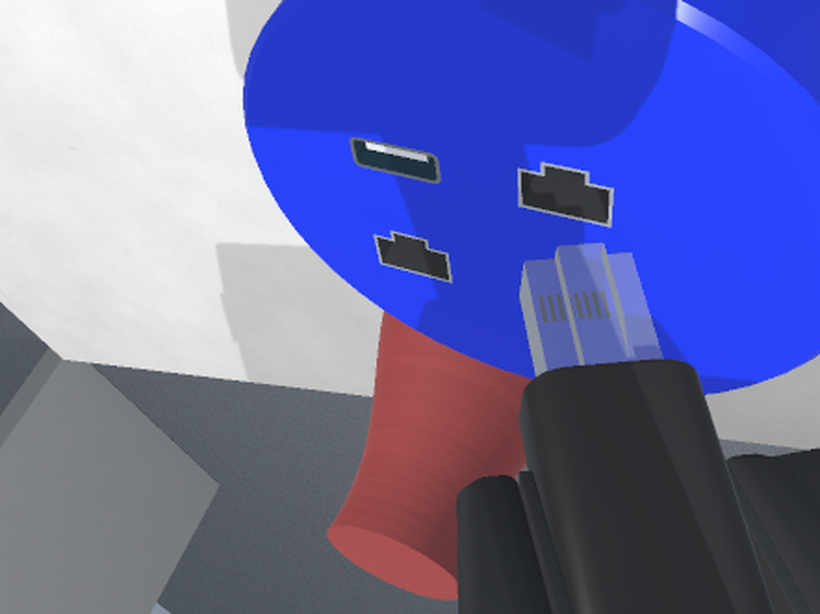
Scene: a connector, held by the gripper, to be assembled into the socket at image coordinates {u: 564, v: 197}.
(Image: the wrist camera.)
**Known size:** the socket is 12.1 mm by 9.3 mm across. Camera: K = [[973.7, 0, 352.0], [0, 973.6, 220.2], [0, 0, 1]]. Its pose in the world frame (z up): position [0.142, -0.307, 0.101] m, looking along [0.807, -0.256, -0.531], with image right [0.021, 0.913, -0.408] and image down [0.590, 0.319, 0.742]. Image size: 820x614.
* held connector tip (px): (573, 272)
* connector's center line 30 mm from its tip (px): (640, 540)
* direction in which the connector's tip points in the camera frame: [-0.06, -0.78, 0.62]
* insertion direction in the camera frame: [0.41, -0.74, 0.53]
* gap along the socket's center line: 21 mm
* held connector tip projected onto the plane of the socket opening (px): (624, 137)
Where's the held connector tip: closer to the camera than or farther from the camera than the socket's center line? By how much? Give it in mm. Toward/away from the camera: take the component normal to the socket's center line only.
closer, 15 mm
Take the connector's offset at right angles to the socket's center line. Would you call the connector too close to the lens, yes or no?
Yes
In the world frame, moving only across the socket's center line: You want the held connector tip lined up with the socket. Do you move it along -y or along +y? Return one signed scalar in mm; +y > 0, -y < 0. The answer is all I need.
-5
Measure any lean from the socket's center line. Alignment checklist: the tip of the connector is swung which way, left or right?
left
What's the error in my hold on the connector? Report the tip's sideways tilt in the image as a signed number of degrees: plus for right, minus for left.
-27°
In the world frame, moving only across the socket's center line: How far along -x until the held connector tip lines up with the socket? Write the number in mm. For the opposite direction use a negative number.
-15
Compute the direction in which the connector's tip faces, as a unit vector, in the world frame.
[0.04, -0.46, -0.88]
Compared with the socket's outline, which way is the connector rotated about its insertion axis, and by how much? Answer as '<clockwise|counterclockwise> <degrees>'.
clockwise 6
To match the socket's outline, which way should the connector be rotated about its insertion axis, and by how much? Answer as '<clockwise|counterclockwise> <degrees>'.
counterclockwise 6
